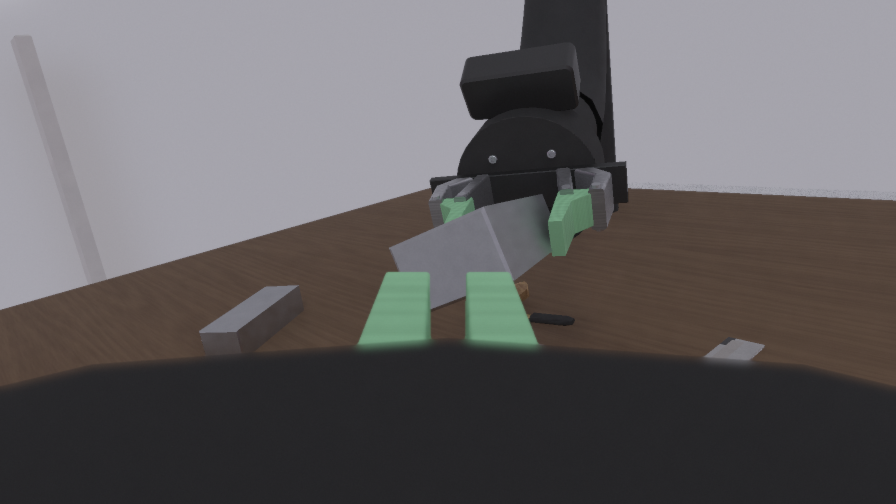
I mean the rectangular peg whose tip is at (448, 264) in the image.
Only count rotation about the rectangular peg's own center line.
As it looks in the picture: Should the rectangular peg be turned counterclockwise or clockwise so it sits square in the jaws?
Clockwise

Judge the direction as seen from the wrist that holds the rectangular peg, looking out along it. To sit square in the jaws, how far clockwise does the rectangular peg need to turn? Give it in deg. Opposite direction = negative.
-19

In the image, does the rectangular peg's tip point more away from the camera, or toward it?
Toward

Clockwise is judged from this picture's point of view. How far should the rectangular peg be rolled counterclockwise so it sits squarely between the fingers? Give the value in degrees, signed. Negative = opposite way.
-19
